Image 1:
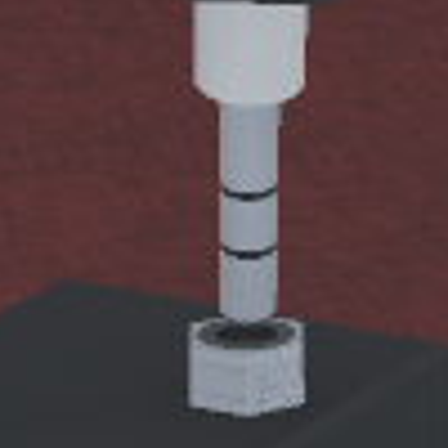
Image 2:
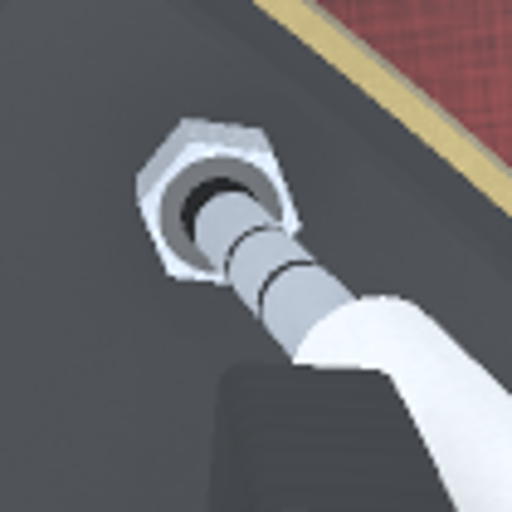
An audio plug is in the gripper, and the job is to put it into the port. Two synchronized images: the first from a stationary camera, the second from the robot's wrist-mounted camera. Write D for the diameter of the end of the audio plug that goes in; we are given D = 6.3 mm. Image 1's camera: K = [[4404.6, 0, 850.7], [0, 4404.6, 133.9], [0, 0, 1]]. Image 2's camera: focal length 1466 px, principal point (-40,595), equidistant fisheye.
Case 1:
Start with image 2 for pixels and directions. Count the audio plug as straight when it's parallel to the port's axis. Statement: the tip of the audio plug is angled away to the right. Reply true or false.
false
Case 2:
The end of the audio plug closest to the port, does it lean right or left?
It leans left.
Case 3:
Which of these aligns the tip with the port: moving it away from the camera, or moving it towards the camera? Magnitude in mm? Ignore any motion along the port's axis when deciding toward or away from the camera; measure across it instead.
0.1 mm away
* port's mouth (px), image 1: (246,333)
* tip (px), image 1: (247,313)
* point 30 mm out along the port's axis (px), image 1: (243,75)
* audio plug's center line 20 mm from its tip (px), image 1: (249,158)
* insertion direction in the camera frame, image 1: [-0.03, 0.96, 0.29]
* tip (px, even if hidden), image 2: (225,223)
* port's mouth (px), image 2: (220,215)
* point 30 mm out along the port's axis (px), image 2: (261,362)
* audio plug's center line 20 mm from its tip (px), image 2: (313,317)
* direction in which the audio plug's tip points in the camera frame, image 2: [-0.17, -0.56, 0.81]
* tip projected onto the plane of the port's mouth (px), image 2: (222,214)
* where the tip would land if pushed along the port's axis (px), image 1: (247,334)
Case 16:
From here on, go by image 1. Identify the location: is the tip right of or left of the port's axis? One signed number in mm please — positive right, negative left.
+0.2
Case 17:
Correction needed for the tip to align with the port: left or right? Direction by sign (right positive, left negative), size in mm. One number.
-0.2
